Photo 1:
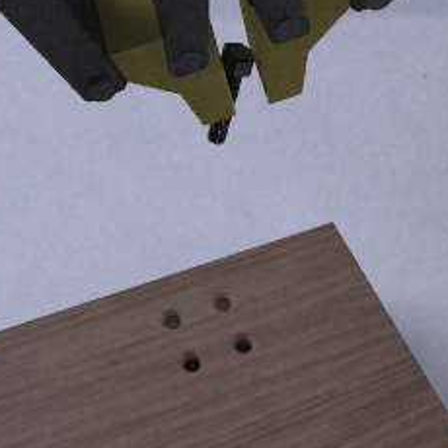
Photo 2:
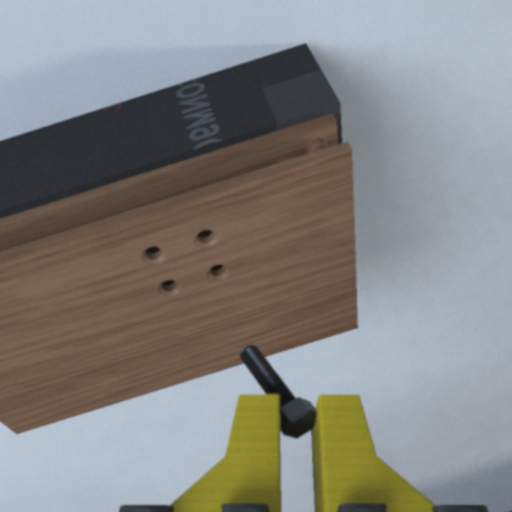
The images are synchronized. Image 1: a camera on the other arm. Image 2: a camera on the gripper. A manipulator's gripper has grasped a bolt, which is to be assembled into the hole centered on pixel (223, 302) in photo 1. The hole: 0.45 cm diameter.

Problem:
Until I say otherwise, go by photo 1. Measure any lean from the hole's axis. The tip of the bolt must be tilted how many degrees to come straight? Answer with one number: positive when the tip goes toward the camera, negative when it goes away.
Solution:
-12°
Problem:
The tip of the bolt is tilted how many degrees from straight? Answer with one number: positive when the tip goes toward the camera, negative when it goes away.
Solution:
+12°
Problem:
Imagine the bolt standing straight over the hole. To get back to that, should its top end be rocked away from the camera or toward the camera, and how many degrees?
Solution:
Toward the camera, 12 degrees.
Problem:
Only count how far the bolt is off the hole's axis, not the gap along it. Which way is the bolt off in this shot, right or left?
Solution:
It's off to the left.
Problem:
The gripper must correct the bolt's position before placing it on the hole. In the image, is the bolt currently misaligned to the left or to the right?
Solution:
To the left
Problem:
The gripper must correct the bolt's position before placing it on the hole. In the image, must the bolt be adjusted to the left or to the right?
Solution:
To the right
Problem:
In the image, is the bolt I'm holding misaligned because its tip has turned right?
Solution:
No
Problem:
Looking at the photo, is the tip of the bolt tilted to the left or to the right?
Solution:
To the left.
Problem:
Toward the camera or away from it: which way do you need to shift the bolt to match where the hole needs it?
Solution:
Toward
